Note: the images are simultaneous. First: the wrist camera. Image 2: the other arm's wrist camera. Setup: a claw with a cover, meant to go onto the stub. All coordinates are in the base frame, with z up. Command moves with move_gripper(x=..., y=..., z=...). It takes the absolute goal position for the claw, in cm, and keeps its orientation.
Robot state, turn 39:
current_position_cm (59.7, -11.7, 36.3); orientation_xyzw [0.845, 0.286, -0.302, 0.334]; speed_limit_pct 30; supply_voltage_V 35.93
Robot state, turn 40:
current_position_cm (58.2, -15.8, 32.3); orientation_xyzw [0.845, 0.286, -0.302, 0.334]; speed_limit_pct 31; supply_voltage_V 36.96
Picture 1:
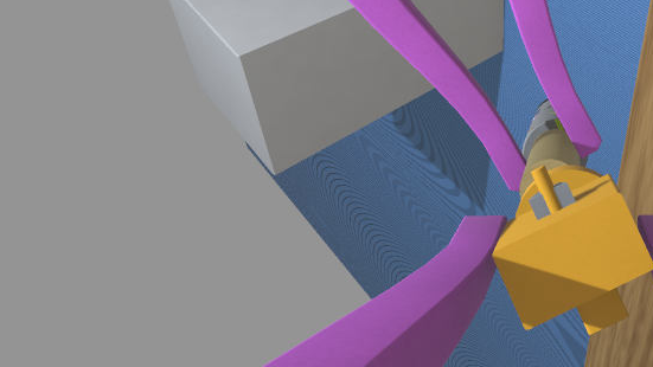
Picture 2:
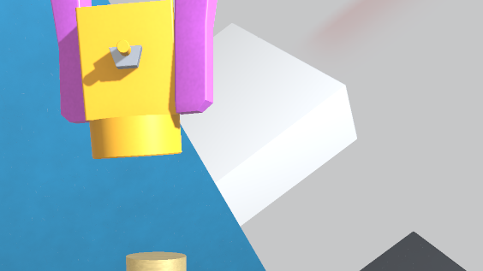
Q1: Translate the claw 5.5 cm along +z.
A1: move_gripper(x=58.2, y=-15.8, z=37.8)
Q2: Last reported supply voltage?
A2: 36.96 V
